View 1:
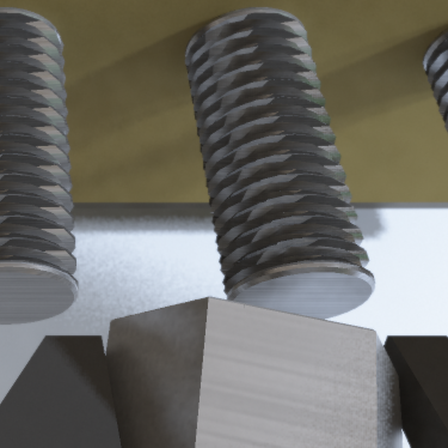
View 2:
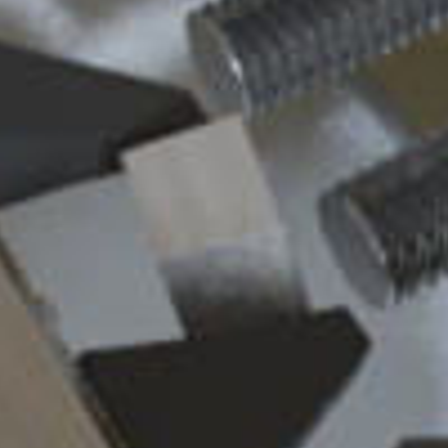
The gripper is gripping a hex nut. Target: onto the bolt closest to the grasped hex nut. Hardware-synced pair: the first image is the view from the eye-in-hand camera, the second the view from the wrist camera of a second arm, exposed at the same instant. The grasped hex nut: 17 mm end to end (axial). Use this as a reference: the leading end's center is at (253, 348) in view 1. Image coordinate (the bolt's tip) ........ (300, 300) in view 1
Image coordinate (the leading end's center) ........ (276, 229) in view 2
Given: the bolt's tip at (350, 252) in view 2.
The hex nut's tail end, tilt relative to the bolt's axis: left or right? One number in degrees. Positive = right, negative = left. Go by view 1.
-13
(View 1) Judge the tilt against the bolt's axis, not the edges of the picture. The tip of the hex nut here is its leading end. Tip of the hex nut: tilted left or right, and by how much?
Right by 13°
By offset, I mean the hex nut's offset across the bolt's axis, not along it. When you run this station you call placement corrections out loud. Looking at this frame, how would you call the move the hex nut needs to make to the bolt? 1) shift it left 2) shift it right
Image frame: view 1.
2
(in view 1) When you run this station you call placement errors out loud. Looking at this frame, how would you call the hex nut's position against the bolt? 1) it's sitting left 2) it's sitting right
1
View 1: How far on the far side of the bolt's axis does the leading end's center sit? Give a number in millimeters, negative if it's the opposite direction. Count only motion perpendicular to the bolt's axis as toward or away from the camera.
-4
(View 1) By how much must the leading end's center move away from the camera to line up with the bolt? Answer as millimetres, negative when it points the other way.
4
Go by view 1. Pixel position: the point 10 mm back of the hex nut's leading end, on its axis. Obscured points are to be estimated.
(248, 427)
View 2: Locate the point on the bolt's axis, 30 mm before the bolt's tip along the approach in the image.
(161, 352)
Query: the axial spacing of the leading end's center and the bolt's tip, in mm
7 mm
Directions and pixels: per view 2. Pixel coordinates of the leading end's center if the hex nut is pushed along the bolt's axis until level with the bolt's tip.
(320, 206)
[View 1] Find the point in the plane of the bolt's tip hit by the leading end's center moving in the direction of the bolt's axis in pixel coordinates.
(243, 296)
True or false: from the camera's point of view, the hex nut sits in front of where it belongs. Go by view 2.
False
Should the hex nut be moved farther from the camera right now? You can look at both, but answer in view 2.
No
